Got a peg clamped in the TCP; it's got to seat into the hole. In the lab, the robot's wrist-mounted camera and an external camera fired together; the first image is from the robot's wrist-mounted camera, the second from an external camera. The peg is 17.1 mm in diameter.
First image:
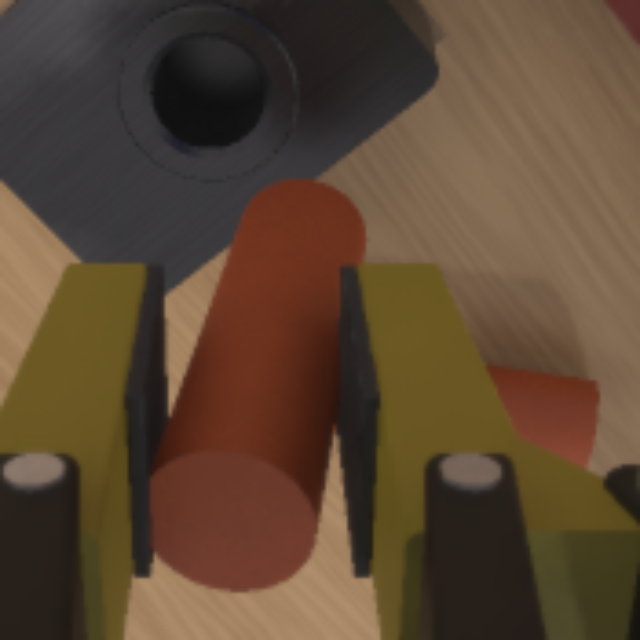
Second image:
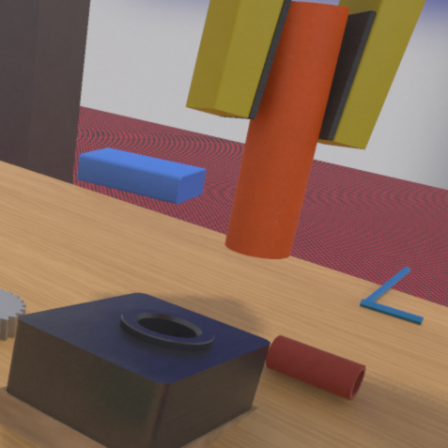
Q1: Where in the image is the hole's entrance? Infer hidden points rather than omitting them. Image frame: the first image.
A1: (207,96)
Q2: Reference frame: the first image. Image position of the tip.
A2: (302,237)
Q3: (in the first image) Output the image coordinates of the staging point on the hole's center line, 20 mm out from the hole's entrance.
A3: (192,143)
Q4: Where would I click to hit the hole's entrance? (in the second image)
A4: (167,324)
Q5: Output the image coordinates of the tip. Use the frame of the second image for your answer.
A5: (257,249)
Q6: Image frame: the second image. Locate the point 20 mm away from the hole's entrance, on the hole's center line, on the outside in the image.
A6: (184,257)
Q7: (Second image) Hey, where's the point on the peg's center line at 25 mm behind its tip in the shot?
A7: (278,154)
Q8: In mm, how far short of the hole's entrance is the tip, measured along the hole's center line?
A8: 27.3 mm
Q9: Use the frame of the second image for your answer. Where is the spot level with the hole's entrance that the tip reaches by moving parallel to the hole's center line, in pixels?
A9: (230,343)
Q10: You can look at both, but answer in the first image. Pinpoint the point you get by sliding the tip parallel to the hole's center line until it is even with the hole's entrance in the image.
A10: (309,162)
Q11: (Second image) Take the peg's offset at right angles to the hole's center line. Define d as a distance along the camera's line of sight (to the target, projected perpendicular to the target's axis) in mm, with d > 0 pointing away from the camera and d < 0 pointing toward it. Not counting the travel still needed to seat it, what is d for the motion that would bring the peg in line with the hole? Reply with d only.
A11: 3.0
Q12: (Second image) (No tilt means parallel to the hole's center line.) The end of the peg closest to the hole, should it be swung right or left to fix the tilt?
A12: It should be swung left.
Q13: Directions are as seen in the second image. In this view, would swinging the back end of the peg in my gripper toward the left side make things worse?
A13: Yes
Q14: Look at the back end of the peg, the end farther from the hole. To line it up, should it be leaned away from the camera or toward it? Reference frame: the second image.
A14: Away
